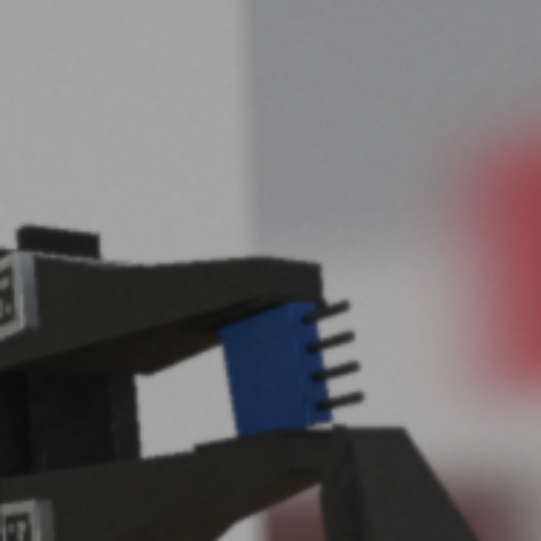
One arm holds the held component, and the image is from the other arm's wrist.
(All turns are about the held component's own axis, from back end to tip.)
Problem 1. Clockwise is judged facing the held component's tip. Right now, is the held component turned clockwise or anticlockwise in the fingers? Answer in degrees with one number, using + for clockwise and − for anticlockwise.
-6

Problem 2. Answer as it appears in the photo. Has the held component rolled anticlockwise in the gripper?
Yes

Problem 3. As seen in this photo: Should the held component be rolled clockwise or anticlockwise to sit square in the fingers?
Clockwise
